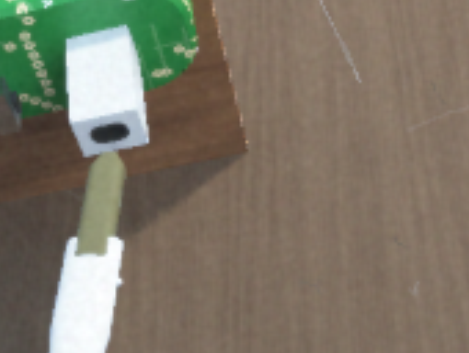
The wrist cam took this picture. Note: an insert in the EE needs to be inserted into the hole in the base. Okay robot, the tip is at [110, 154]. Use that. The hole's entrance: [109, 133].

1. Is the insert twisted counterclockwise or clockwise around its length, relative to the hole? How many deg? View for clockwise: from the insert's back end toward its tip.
Unclear from this view: somewhere between 14.0 deg clockwise and 15.0 deg counterclockwise. I'd look again from closer, or from another side.
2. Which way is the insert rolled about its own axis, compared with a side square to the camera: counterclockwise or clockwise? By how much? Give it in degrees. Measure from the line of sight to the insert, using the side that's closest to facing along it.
Unclear from this view: somewhere between 6.0 deg counterclockwise and 35.0 deg counterclockwise. I'd look again from closer, or from another side.
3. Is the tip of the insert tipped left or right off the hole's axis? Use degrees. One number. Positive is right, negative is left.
10.6
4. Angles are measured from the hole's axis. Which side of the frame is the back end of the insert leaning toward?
Left
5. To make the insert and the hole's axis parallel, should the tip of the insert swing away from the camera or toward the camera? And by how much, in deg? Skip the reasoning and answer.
Toward, 4.3 deg
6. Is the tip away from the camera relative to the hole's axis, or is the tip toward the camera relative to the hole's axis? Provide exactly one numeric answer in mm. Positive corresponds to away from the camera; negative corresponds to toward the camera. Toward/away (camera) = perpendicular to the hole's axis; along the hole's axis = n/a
-1.4
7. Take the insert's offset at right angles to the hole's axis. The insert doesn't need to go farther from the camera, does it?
Yes, it does.
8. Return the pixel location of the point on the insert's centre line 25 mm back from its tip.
[82, 315]
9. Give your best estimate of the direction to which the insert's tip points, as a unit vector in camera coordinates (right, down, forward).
[0.16, -0.72, 0.68]
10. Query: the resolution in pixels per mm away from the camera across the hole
4.9
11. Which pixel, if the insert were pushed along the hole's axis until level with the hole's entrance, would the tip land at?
[108, 126]
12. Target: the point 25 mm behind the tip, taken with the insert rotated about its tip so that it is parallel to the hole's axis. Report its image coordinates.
[124, 324]
